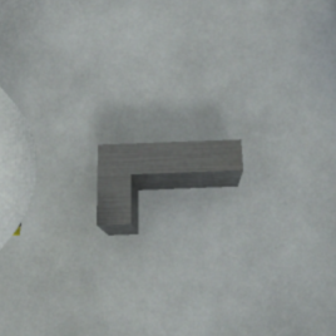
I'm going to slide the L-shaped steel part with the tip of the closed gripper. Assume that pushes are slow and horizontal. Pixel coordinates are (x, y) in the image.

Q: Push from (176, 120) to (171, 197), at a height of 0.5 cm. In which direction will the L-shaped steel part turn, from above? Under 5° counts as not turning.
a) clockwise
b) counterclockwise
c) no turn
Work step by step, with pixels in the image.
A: In the image, it goes mostly down.
The center of mass is at (158, 176). Projected to the push's height, it's at (160, 182).
The push's line passes right of the center of mass.
Pushing down, right of the center of mass, turns it clockwise.
Answer: a
